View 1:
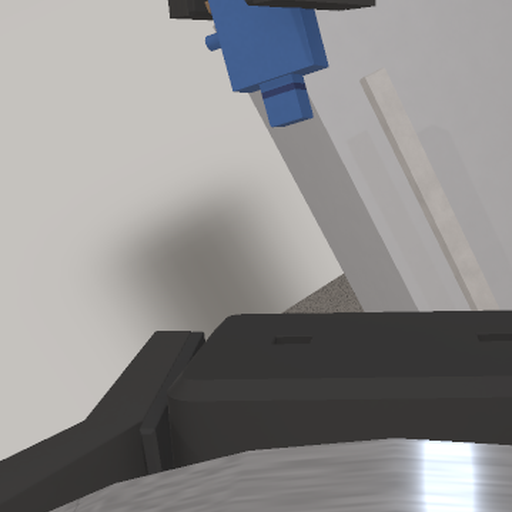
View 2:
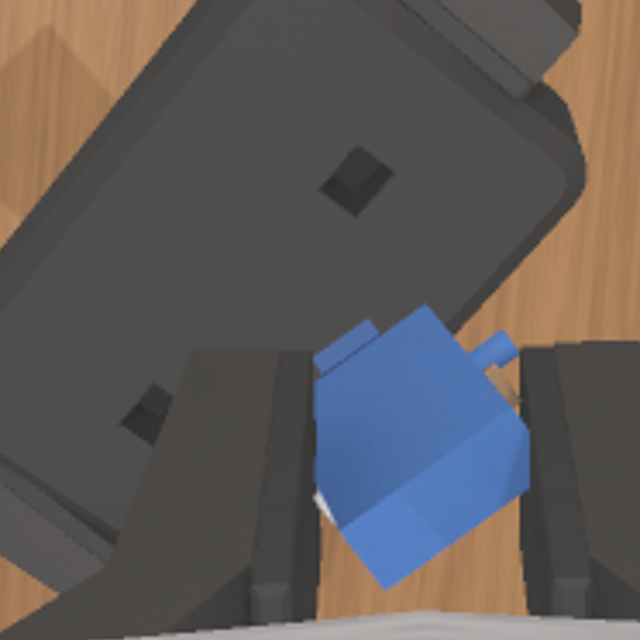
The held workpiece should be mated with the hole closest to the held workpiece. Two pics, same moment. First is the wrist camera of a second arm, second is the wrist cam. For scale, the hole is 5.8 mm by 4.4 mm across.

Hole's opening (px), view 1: x=292, y=339
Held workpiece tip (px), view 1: x=292, y=122
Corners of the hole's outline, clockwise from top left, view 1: x=276, y=335, x=312, y=335, x=309, y=343, x=272, y=343
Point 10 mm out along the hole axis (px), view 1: x=289, y=277
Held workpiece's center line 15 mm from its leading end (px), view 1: x=265, y=20
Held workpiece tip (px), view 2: x=353, y=356
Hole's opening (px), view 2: x=356, y=182
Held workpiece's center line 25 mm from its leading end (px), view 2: x=434, y=478
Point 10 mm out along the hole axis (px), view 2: x=356, y=222
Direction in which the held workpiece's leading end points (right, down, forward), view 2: [-0.24, -0.31, 0.92]
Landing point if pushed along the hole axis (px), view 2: x=354, y=199
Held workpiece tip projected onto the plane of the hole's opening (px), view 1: x=302, y=337
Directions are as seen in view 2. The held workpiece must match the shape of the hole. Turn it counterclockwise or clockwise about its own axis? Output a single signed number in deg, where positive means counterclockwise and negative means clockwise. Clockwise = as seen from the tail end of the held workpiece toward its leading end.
18
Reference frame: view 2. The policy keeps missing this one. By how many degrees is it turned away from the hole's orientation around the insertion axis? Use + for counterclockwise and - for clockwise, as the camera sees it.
-18°
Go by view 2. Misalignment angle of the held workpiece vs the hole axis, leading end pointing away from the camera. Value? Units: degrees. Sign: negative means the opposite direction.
7
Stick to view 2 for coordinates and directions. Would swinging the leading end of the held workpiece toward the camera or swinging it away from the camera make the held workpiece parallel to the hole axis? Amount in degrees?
Toward, 7 degrees
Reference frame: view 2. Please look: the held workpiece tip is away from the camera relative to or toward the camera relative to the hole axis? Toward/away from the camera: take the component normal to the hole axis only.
Away
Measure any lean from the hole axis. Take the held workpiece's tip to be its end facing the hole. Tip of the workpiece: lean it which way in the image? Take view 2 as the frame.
Right
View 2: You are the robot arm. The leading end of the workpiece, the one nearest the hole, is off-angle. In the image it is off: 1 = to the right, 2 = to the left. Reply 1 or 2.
2
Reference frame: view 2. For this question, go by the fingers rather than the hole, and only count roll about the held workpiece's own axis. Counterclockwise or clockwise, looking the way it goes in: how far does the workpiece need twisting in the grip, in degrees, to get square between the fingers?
clockwise, 32 degrees
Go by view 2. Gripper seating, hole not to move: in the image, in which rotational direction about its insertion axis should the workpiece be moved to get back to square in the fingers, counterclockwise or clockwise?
Clockwise
